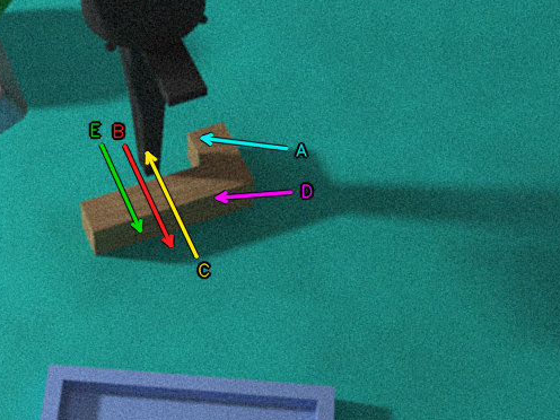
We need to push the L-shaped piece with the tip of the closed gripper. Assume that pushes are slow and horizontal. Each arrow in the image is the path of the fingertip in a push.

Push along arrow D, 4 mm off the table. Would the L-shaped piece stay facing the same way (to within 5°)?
Yes
